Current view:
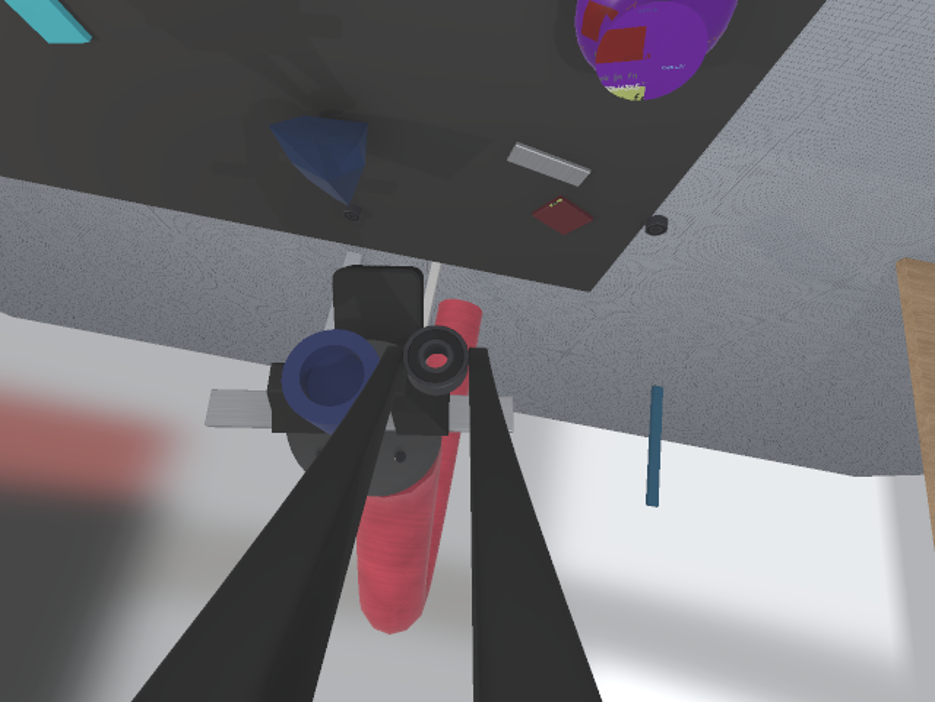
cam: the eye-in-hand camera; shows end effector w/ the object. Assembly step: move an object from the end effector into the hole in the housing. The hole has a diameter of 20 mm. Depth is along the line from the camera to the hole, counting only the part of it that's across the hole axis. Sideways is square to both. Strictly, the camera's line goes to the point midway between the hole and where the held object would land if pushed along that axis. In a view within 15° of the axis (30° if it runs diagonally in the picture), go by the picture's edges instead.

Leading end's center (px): (437, 364)
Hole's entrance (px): (332, 374)
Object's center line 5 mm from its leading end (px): (436, 359)
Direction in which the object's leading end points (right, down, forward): [-0.02, 0.33, 0.94]
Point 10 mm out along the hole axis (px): (324, 365)
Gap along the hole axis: 3 mm
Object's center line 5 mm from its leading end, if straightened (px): (437, 359)
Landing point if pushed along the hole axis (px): (437, 367)
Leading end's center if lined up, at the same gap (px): (329, 372)
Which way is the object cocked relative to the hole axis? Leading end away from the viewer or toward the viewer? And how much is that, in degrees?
Toward, 1.3°
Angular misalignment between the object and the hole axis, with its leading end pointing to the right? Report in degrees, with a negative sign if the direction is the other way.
+2.2
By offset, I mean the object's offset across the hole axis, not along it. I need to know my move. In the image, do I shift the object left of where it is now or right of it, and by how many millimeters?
Left of it, 31 mm
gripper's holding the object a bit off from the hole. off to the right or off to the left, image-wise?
to the right
